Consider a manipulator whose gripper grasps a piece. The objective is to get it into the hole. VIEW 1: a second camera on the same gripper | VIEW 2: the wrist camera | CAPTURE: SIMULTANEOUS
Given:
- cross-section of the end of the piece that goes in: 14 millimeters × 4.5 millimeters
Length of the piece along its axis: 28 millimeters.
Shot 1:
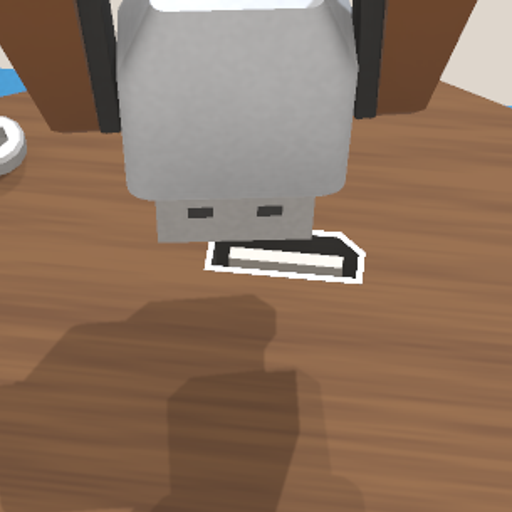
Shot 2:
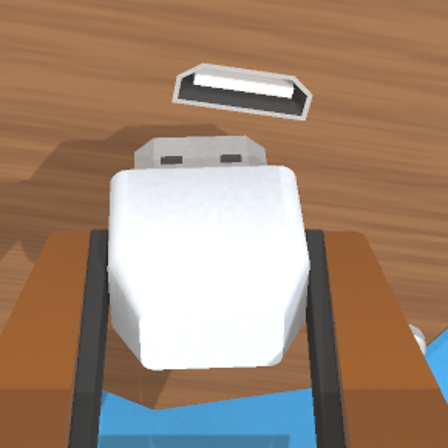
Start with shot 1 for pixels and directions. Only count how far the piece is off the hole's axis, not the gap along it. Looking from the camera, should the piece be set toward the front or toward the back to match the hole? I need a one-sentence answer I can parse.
It should be set toward the back.
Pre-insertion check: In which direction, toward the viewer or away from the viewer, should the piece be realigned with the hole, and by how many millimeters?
Away from the viewer, 2.4 mm
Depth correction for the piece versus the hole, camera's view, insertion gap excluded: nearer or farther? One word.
farther
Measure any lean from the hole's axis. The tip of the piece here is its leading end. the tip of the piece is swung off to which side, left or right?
left
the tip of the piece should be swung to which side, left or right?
right
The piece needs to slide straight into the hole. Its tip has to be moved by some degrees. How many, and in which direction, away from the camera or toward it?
3 degrees, away from the camera.
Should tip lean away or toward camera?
away
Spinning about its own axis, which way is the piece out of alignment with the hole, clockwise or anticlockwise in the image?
It's out anticlockwise.
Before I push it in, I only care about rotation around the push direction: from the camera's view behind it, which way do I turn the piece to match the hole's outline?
Clockwise
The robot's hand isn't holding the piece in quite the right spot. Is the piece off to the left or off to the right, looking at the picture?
It's off to the left.
